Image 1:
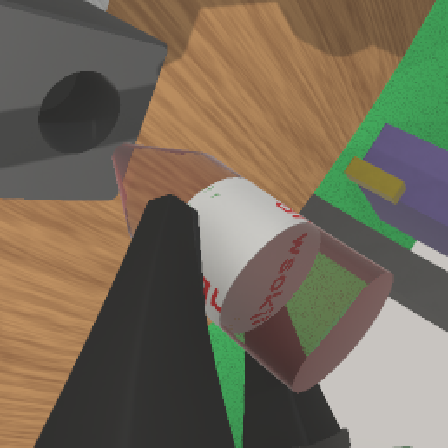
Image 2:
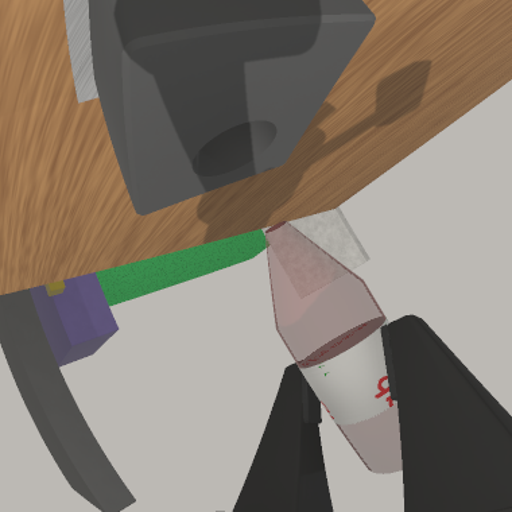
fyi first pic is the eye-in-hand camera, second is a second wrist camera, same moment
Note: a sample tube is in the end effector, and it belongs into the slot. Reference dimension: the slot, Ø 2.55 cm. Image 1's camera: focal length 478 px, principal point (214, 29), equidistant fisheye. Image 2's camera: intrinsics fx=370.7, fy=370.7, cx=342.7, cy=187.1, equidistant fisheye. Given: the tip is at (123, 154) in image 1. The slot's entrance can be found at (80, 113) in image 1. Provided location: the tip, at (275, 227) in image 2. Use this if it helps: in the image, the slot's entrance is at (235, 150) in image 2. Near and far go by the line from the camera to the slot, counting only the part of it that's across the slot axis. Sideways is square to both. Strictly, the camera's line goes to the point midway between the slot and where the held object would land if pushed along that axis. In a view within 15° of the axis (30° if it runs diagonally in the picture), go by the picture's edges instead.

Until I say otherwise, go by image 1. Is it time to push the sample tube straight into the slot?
Yes. It's lined up and straight, so push it straight in.
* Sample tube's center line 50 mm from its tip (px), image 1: (273, 281)
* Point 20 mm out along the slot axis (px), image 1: (115, 147)
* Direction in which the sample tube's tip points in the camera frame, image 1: [-0.64, -0.28, 0.71]
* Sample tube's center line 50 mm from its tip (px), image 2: (376, 395)
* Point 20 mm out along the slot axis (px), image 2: (268, 213)
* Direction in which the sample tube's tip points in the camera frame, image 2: [-0.50, -0.84, 0.19]
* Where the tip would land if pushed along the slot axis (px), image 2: (235, 150)
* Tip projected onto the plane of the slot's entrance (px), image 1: (80, 114)
